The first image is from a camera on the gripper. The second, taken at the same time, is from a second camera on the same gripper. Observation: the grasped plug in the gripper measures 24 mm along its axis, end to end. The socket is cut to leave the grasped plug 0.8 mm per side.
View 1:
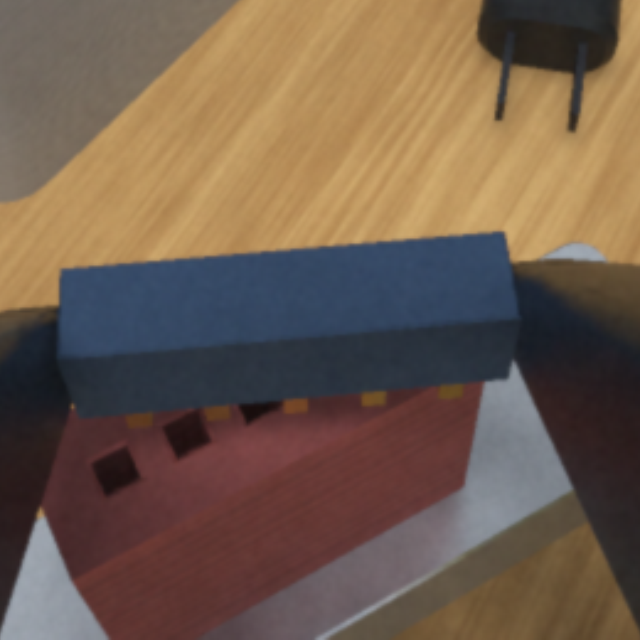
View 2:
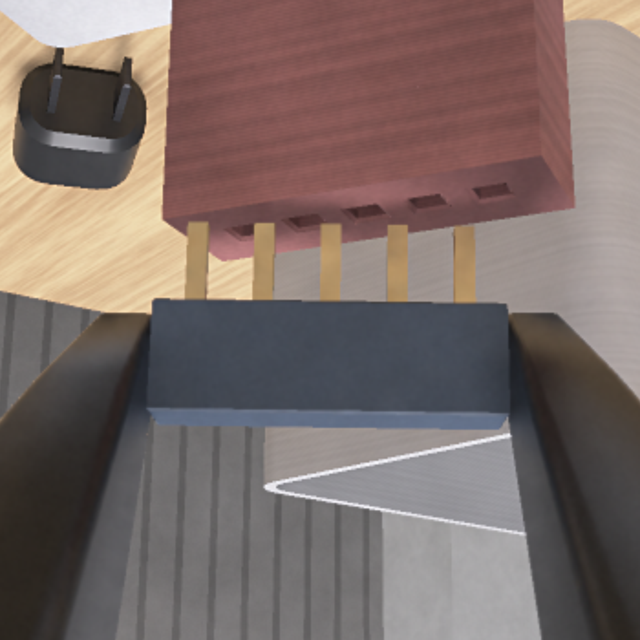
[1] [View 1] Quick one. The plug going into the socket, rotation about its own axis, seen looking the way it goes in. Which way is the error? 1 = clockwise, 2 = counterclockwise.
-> 1
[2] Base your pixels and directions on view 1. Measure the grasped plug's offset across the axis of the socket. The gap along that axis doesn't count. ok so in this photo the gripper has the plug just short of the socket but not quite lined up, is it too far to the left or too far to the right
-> too far to the right
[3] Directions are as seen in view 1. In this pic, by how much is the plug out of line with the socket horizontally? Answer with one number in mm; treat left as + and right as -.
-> -4.1 mm
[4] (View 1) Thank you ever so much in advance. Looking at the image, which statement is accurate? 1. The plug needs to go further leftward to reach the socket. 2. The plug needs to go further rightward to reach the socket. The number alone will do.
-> 1
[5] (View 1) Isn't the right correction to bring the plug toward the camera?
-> No
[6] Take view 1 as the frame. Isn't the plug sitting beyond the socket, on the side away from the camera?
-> No
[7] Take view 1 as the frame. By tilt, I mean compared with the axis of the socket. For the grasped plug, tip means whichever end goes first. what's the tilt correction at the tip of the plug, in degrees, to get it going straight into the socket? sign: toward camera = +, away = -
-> -2.4°
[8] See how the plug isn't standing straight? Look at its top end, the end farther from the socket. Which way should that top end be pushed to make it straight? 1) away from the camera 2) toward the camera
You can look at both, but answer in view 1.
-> 2
